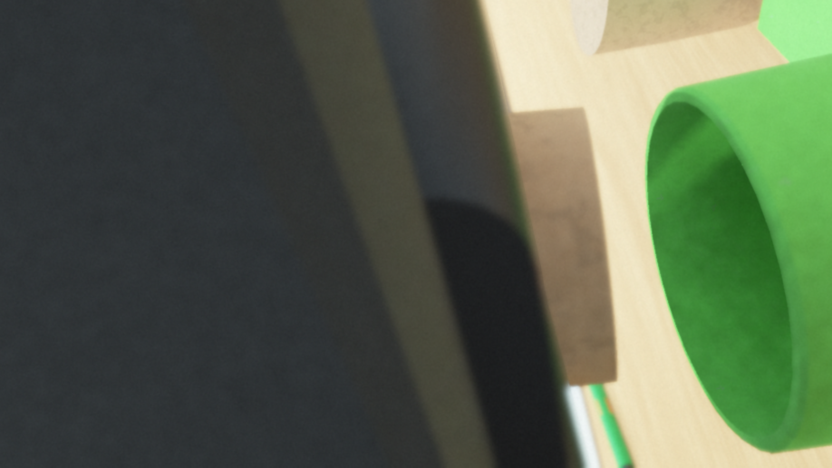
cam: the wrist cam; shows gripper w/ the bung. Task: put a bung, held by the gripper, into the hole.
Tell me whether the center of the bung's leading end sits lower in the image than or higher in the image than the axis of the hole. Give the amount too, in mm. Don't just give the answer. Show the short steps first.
Leading end at (597, 242), hole at (701, 264)
Gap along the axis ≈ 9.1 mm
Pushed straight in, it lands at (682, 226)
Its miss has a component of 41.3 px toward the top of the picture
Scale that way ≈ 9.56 px/mm
Offset = 41.3 / 9.56 = 4.3 mm
Answer: higher, 4.3 mm
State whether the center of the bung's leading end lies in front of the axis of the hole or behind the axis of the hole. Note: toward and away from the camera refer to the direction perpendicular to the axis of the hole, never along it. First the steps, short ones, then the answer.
Leading end at (597, 242), hole at (701, 264)
Gap along the axis ≈ 9.1 mm
Pushed straight in, it lands at (682, 226)
Its miss has a component of 9.8 px away from the viewer
Scale that way ≈ 3.07 px/mm
Offset = 9.8 / 3.07 = 3.2 mm
Answer: behind
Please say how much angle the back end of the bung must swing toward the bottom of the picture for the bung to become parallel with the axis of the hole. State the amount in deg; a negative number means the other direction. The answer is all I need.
5
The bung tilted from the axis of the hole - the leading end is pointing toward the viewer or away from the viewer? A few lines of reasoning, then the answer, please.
If it were straight, the bung would be seen about 81° from end-on
It's seen about 87° from end-on
Its back end leans 87 - 81 = 6° away from the viewer, so its leading end points toward the viewer
Answer: toward
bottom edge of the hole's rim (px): (742, 432)
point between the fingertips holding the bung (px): (415, 201)
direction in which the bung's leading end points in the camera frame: [0.96, -0.11, -0.25]
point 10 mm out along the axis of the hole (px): (602, 282)
